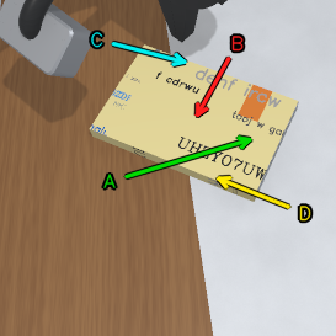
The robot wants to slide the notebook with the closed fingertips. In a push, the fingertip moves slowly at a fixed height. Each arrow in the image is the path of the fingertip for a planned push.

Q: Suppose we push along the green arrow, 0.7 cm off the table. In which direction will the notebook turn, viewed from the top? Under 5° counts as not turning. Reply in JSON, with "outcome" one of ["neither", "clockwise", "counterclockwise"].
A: {"outcome": "counterclockwise"}
